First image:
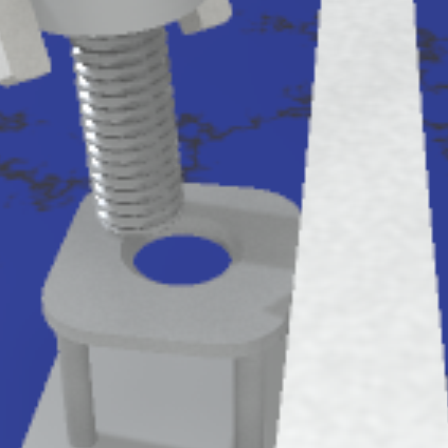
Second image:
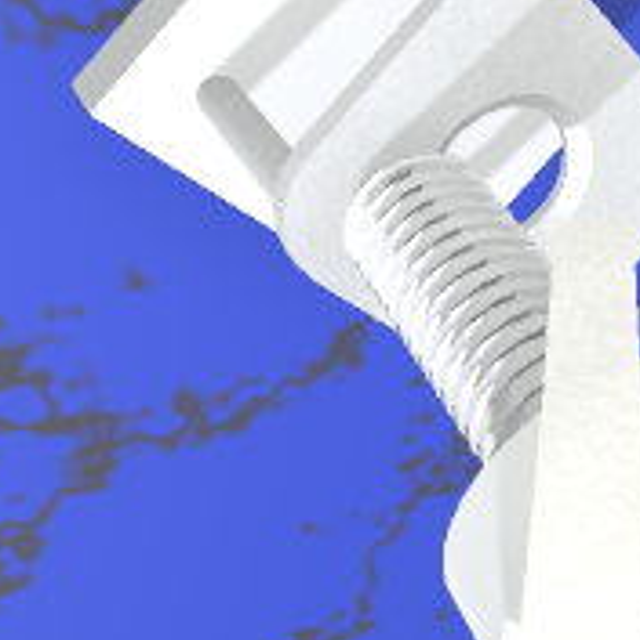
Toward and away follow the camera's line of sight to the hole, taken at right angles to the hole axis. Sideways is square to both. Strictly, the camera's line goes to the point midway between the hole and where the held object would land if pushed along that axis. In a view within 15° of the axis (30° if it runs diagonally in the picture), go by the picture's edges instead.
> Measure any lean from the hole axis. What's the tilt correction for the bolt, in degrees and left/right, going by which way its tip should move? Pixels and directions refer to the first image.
4.8° left
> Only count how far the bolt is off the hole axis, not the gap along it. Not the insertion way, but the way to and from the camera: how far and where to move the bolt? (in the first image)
9.6 mm closer to the camera
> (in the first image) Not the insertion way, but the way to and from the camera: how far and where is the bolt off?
9.6 mm too far from the camera
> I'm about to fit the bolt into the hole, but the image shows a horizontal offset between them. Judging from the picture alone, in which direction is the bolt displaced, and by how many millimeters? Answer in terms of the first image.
Left, 6.8 mm.
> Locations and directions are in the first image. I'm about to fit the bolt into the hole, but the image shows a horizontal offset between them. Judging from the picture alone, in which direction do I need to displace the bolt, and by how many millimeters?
Right, 6.8 mm.
